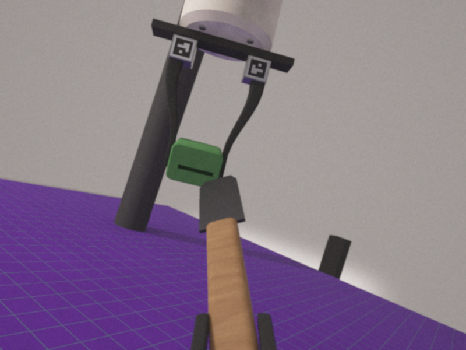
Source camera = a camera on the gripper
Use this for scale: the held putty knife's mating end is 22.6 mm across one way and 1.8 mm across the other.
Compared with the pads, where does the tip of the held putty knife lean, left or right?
left
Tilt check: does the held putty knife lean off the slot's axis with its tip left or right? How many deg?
left, 1 degree
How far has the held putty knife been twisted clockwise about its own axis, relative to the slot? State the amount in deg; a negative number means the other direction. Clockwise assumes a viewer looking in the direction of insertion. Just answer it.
-30
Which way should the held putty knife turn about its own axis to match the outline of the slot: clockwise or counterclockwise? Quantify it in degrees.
clockwise, 30 degrees
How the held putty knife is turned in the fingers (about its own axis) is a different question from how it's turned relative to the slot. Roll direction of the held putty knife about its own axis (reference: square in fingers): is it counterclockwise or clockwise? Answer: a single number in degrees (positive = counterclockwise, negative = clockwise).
14
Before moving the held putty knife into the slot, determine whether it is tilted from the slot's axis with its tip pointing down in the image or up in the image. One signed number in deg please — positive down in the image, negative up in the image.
-12
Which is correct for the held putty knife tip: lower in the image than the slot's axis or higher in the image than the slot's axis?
lower
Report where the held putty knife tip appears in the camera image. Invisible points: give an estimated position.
(217, 179)
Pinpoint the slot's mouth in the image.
(195, 170)
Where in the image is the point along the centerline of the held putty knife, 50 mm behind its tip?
(221, 221)
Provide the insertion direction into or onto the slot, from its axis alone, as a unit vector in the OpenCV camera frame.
[-0.06, -0.20, 0.98]
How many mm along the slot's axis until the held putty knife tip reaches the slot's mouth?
Can't tell exactly from nearly end-on: roughly 2 to 27 mm. A side view would settle it.
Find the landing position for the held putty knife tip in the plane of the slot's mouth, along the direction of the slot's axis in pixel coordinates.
(217, 174)
